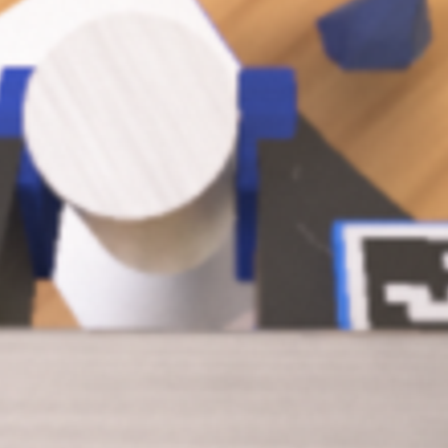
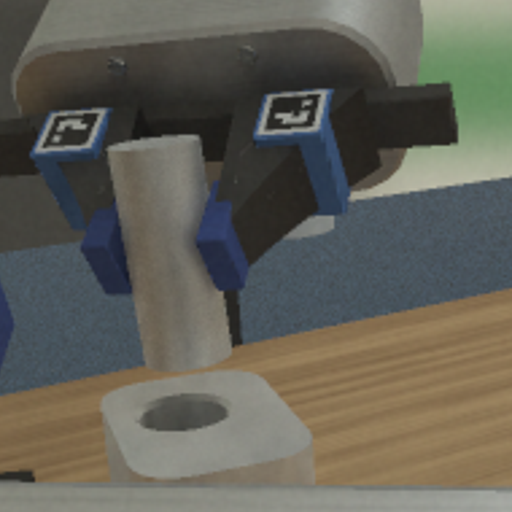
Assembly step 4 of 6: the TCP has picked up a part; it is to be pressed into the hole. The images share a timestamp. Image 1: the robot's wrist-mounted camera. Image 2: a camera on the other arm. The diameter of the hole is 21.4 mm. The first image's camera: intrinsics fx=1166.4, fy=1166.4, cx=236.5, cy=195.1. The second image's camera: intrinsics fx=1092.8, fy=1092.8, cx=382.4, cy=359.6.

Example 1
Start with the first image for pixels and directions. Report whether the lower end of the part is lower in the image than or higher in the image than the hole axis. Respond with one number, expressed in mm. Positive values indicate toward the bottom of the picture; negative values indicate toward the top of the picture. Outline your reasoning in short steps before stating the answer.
Leading end at x=160, y=201, hole at x=170, y=171
Gap along the axis ≈ 11.6 mm
Pushed straight in, it lands at x=170, y=215
Its miss has a component of 43.3 px toward the bottom of the picture
Scale that way ≈ 6.4 px/mm
Offset = 43.3 / 6.4 = 6.8 mm
Final answer: 6.8

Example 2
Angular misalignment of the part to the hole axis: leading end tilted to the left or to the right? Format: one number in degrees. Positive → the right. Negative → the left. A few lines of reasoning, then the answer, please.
Leading end at x=160, y=201
50 mm back along its center line: x=132, y=118
If it were straight, that would be at x=98, y=116
The difference has a component of 34.1 px to the right
At about 9.79 px/mm, that's 34.1 / 9.79 = 3.5 mm
Its tail end leans asin(3.5 / 50) = 4° that way, so its leading end points to the left
Final answer: -4
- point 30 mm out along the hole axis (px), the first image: x=143, y=125
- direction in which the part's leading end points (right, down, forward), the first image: [-0.01, 0.18, 0.98]
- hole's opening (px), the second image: x=183, y=411
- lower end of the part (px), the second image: x=188, y=357
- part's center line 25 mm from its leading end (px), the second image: x=172, y=257
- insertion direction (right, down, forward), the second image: [0.03, 0.94, 0.34]
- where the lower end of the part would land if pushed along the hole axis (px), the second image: x=193, y=401

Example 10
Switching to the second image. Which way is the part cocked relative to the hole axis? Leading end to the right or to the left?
right
